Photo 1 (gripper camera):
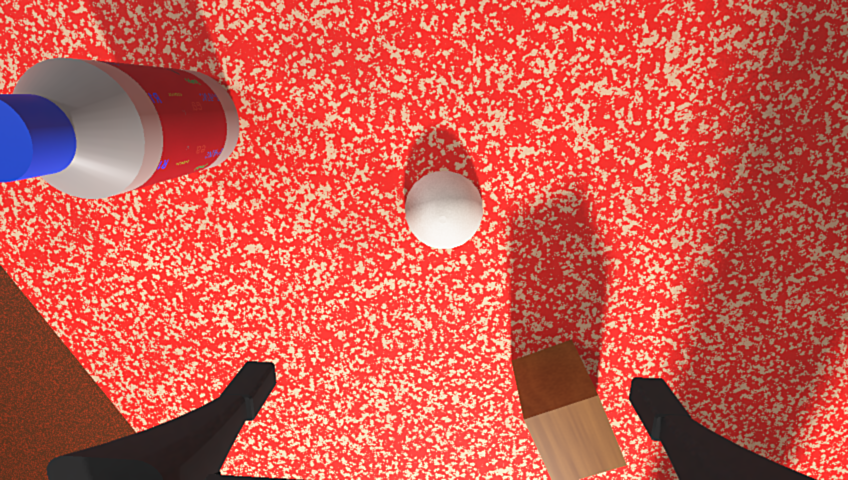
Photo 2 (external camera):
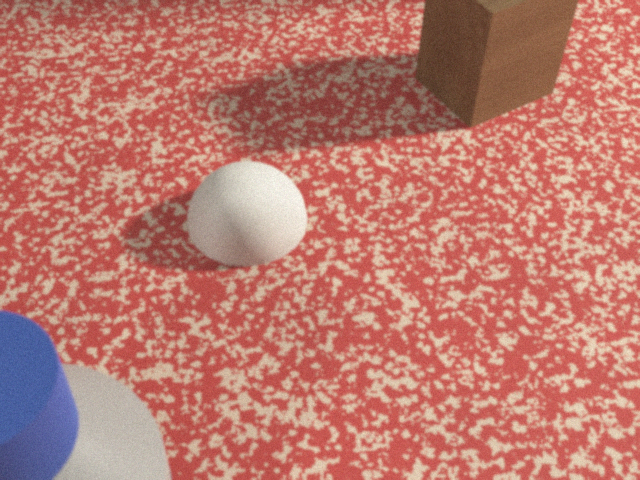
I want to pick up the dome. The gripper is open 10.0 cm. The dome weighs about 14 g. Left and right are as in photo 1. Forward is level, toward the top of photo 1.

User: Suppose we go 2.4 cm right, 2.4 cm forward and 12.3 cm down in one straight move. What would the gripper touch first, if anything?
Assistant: Nothing
